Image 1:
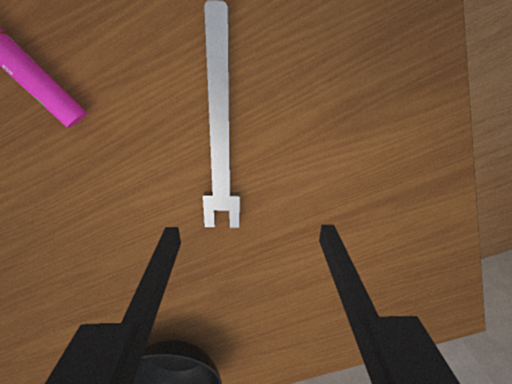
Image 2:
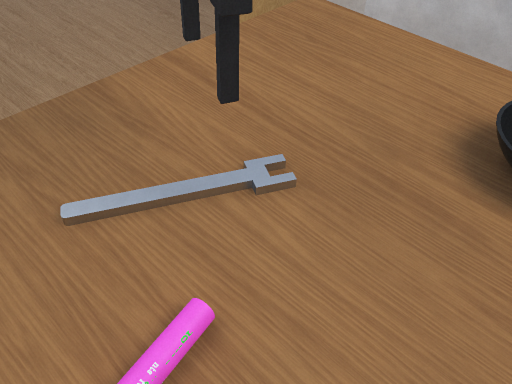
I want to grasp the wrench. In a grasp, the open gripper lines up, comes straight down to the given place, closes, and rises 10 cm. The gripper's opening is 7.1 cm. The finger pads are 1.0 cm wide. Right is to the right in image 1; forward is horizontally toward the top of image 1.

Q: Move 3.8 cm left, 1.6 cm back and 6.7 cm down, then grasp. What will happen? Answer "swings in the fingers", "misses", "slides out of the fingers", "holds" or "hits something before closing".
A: misses

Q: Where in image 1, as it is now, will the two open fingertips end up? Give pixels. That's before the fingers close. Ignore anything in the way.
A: [152, 196] and [246, 195]

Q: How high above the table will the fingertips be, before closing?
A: 1.5 cm

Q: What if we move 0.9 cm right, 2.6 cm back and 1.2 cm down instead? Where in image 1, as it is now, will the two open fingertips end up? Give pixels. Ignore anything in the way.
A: [206, 256] and [325, 254]

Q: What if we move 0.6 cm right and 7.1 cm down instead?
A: [210, 174] and [305, 173]

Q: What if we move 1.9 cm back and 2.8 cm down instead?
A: [194, 230] and [306, 229]

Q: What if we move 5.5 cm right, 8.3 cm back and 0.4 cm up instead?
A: [281, 339] and [389, 336]

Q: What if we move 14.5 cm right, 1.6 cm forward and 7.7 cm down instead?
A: [395, 149] and [488, 149]

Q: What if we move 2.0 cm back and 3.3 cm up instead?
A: [169, 319] and [332, 315]

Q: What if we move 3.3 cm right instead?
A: [244, 232] and [382, 230]

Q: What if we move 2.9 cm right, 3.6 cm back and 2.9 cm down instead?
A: [240, 250] and [345, 248]
